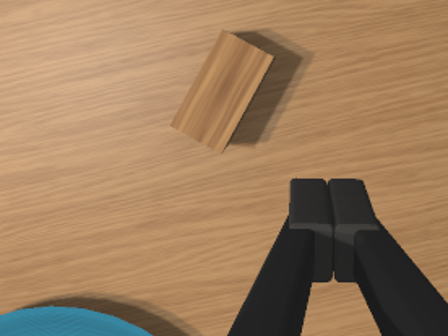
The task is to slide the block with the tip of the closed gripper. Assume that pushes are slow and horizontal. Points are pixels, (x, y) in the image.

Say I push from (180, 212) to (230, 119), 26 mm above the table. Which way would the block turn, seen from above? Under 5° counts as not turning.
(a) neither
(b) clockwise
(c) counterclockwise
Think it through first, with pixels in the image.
In the image, it goes mostly up.
The center of mass is at (225, 89).
The push's line passes right of the center of mass.
Pushing up, right of the center of mass, turns it counterclockwise.
Answer: c
